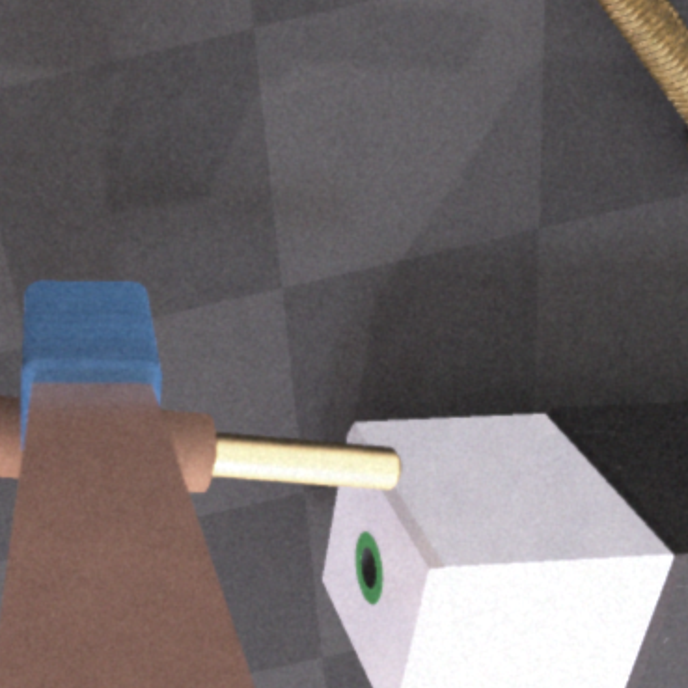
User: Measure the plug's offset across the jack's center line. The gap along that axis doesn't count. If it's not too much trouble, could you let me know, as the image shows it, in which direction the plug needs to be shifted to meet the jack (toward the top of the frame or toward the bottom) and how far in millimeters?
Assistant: Toward the bottom of the frame, 9.5 mm
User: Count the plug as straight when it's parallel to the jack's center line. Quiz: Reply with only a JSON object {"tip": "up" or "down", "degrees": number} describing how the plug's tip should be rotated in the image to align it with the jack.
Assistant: {"tip": "up", "degrees": 7}
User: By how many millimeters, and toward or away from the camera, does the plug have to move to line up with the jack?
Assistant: 17.2 mm away from the camera.
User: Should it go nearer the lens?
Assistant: No
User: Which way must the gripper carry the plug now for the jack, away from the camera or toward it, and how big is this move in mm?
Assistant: Away from the camera, 17.2 mm.
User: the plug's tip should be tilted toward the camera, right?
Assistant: yes
